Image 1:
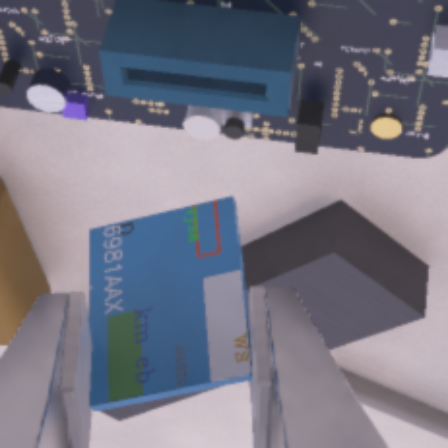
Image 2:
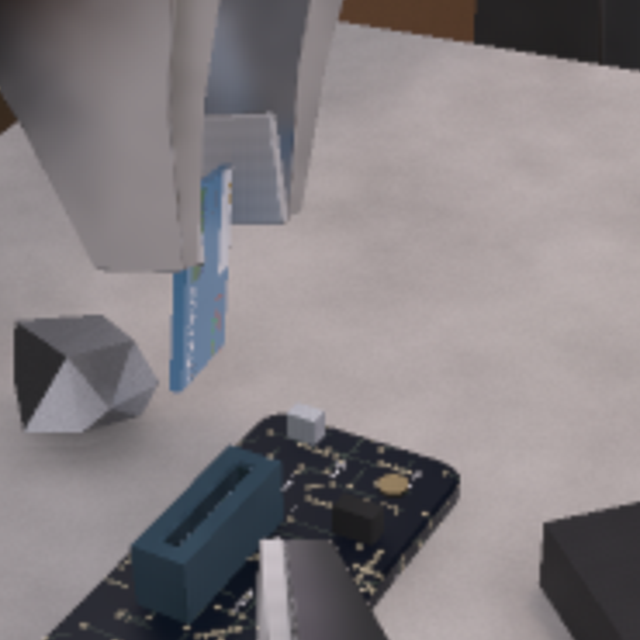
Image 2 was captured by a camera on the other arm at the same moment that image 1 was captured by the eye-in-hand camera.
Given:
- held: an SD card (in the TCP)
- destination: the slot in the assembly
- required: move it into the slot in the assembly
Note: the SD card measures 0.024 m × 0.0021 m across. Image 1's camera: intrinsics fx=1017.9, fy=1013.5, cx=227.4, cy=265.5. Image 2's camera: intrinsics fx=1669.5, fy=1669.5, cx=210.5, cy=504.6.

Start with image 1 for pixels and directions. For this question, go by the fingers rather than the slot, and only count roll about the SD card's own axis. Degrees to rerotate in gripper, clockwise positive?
+16°
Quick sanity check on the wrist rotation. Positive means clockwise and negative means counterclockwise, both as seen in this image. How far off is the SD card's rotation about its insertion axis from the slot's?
-15°
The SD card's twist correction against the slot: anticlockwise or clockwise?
The twist correction is clockwise.
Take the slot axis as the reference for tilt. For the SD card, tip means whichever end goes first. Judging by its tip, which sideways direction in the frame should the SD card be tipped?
Right
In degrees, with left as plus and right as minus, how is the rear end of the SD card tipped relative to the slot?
-13°
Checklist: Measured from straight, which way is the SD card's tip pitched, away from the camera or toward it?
The tip is pitched 5° away from the camera.
